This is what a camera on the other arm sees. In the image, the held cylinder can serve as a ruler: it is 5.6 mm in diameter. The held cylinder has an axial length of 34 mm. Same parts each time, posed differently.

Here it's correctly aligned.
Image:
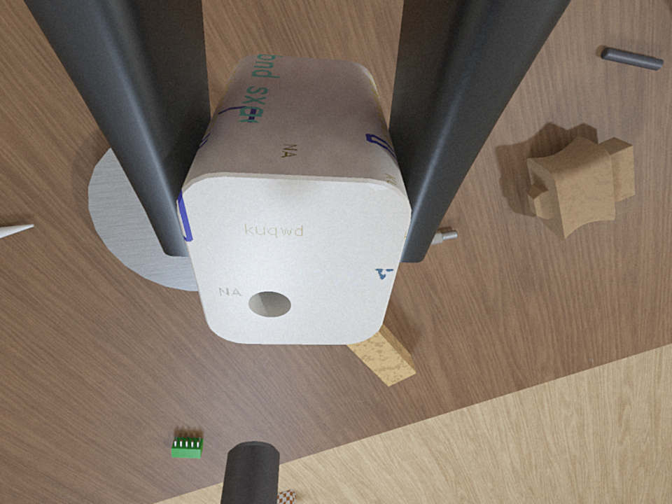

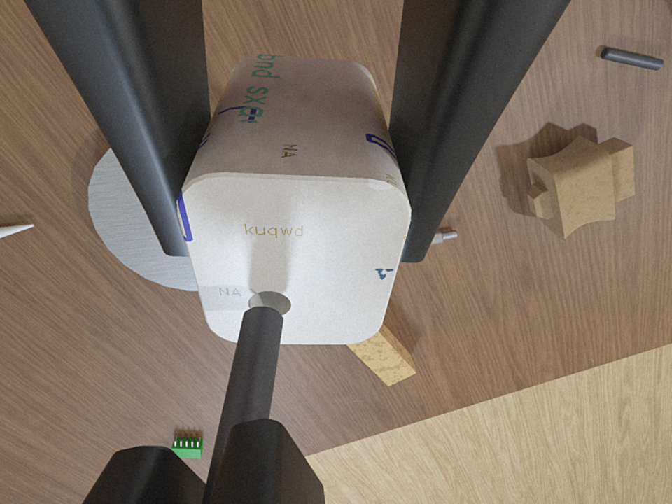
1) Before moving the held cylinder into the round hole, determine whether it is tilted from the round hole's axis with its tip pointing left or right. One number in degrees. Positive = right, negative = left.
4

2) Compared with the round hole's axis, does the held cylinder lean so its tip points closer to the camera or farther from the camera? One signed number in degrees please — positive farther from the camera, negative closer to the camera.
-10

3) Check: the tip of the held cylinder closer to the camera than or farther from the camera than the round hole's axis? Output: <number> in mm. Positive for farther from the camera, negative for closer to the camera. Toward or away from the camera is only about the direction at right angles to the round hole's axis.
-1.3
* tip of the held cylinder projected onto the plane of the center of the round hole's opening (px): (266, 298)

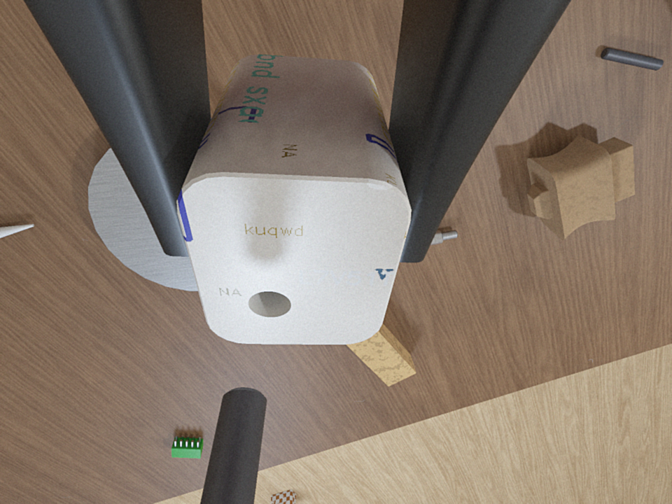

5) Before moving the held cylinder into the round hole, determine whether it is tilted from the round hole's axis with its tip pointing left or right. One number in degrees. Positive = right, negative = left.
2

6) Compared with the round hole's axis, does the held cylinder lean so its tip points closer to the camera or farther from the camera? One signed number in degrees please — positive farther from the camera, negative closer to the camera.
-1

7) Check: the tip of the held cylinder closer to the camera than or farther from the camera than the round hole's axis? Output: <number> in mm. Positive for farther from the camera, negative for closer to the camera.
3.2
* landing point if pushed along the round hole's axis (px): (256, 316)
